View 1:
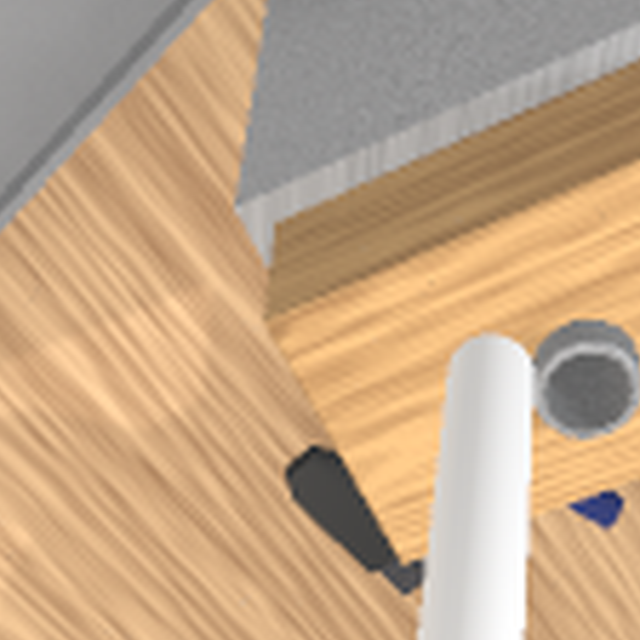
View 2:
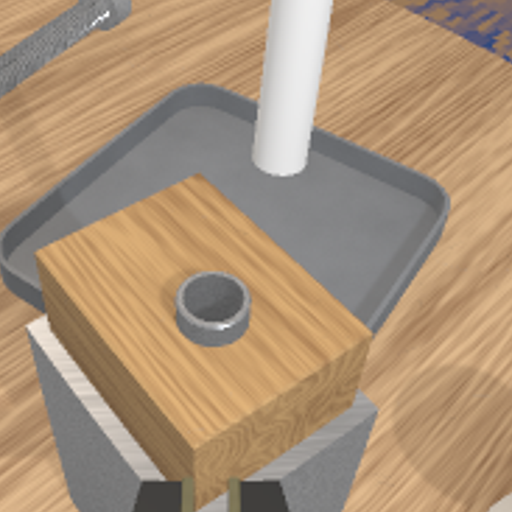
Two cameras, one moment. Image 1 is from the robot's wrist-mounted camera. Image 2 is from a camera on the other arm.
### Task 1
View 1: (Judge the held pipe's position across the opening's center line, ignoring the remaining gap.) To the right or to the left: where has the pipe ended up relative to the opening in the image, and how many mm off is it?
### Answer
To the left, 12.9 mm

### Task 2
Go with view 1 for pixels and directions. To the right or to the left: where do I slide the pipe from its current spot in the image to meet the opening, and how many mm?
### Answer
To the right, 12.9 mm

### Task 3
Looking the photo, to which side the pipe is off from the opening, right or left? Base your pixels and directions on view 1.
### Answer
Left

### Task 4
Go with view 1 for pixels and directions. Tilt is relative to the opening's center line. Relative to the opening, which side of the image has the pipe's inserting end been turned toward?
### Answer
Right

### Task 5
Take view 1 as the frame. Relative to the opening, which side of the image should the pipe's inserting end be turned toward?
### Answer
Left

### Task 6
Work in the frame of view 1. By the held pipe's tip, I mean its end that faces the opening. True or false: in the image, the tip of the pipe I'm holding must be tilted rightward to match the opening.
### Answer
False

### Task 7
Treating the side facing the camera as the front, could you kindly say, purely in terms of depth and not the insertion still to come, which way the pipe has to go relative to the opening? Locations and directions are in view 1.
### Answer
Toward the back

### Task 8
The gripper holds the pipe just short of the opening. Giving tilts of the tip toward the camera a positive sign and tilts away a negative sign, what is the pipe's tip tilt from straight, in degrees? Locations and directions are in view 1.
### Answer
-4°

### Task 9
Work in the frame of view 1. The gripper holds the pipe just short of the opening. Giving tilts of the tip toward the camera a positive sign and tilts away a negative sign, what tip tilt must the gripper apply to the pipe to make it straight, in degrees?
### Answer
+4°
